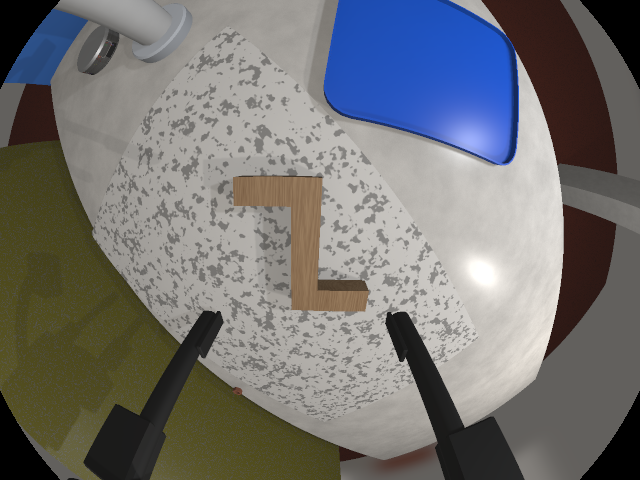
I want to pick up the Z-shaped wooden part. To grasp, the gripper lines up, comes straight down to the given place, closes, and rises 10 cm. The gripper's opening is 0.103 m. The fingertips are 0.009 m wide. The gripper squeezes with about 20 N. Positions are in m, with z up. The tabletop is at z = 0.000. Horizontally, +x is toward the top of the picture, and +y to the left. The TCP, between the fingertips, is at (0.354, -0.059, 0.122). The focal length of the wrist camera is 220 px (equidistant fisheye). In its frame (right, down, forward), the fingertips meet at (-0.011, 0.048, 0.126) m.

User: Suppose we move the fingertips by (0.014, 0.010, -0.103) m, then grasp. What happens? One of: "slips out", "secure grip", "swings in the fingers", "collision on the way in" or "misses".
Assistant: secure grip

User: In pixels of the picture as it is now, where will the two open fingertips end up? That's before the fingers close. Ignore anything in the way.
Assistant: (248, 241) and (349, 241)

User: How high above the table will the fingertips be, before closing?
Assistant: 0.019 m
